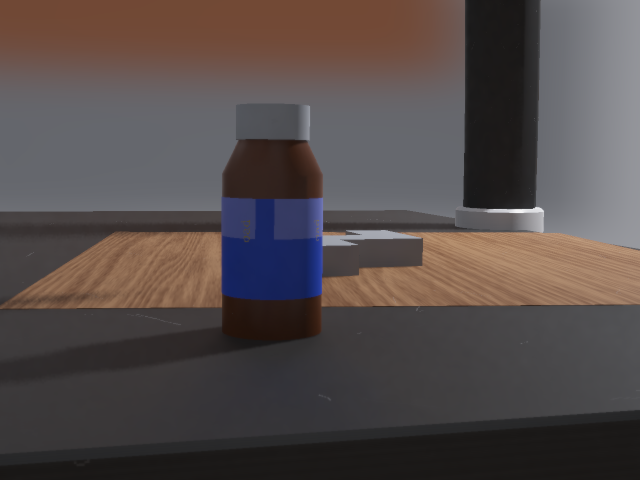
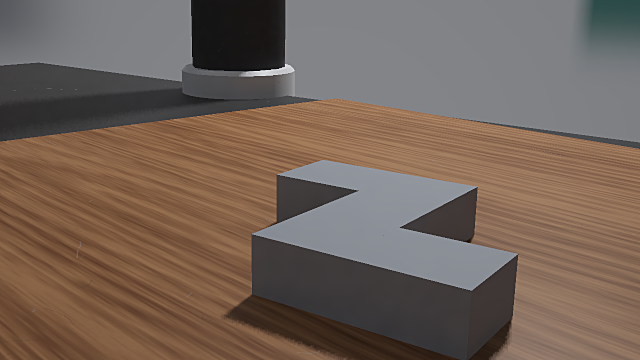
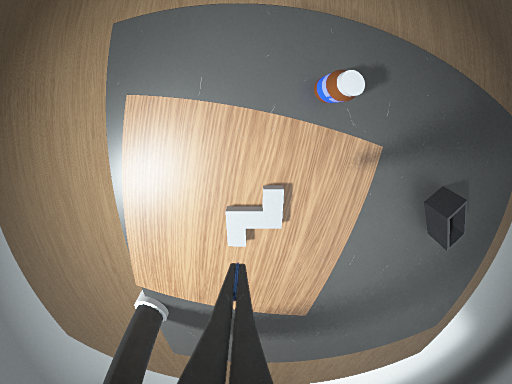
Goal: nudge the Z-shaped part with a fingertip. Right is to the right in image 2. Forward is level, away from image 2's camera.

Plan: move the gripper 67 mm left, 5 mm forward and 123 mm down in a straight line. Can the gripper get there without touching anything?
Yes.
